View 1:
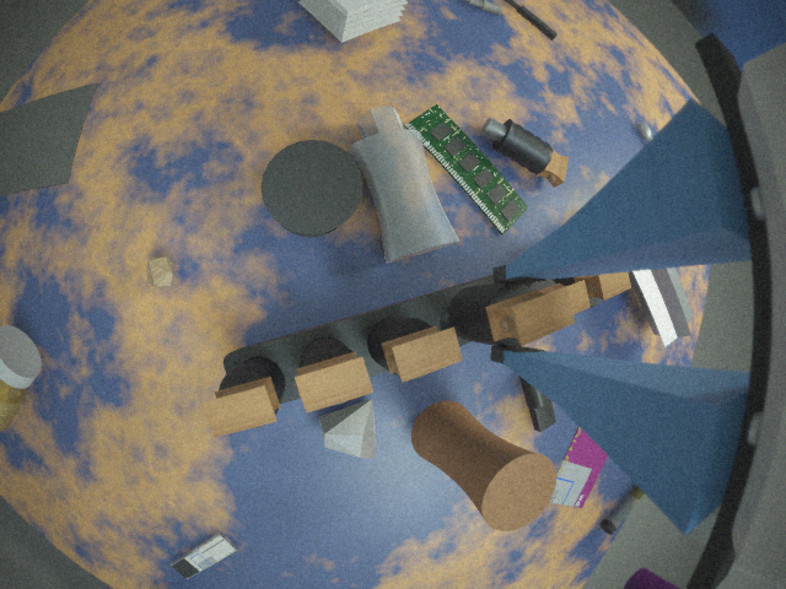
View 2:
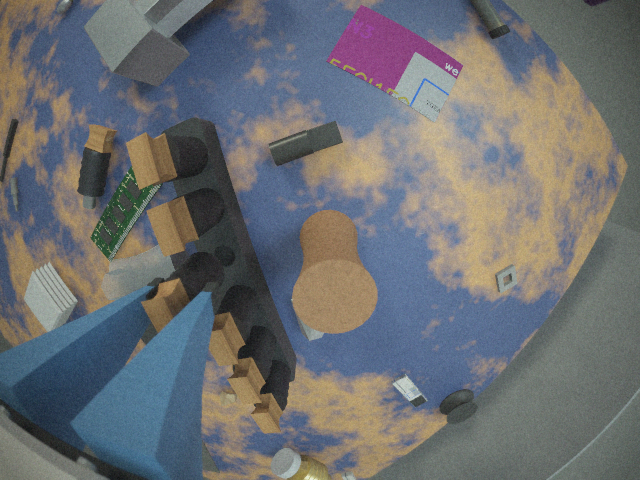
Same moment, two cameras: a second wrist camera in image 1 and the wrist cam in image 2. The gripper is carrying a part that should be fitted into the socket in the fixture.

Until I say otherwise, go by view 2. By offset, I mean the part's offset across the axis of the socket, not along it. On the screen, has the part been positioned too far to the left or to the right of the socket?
It has been positioned too far to the left.

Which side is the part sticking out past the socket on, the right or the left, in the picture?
left

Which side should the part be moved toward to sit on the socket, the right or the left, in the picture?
right
